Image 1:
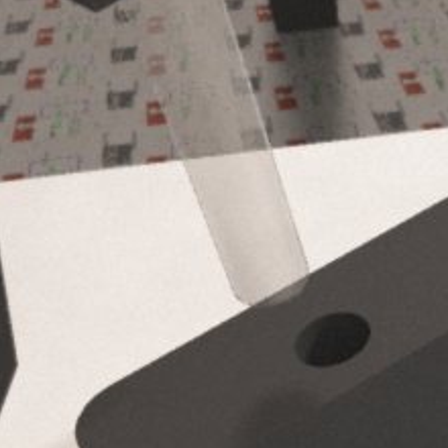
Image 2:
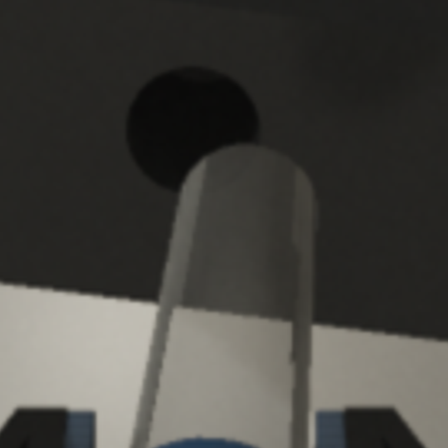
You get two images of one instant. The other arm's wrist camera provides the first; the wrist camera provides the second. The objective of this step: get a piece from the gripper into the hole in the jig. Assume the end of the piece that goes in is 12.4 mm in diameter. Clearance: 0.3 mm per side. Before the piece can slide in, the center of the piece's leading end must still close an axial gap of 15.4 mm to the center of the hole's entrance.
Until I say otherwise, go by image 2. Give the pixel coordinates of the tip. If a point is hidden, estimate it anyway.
x=248, y=206

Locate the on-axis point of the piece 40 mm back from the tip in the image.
x=225, y=396

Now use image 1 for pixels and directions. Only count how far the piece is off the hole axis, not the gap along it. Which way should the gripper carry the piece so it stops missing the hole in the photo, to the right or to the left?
It should carry it to the right.

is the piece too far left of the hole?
yes

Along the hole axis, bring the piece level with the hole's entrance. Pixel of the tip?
x=301, y=353

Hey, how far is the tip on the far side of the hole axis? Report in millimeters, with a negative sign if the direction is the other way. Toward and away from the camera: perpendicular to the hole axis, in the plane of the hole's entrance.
-0.5

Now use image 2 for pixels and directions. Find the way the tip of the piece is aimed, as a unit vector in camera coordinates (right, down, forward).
[0.06, -0.45, 0.89]

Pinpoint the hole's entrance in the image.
x=193, y=131

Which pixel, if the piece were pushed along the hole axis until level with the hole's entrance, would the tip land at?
x=249, y=146

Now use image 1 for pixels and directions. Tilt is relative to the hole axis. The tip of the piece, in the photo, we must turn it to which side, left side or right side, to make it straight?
right

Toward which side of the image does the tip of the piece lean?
Left

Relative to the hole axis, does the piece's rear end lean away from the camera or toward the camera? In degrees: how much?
toward, 1 degree

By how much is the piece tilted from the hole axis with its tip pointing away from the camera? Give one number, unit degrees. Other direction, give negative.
1

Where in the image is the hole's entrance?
x=332, y=339

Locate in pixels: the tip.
x=272, y=283

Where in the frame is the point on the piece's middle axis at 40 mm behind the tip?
x=192, y=55

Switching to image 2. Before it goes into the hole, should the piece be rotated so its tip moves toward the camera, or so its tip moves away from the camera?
It should be rotated so its tip moves toward the camera.
